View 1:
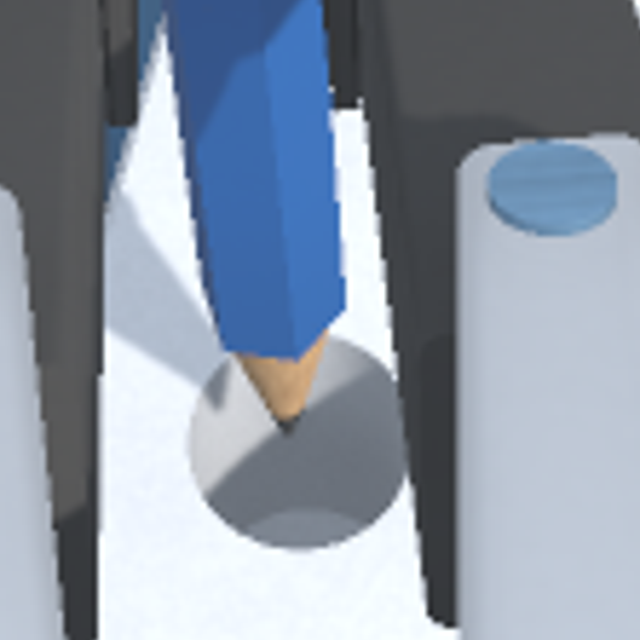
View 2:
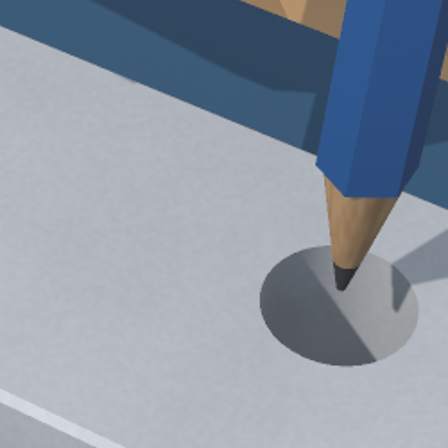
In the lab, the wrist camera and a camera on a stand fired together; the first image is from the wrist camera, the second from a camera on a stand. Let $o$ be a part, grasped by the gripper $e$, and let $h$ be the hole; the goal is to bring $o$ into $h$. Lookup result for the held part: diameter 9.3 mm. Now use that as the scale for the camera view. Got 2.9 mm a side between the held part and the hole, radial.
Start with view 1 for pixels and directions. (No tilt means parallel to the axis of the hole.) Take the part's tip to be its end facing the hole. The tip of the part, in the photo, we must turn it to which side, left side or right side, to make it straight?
left
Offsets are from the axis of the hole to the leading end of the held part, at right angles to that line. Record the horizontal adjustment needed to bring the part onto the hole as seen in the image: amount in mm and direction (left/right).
1 mm right
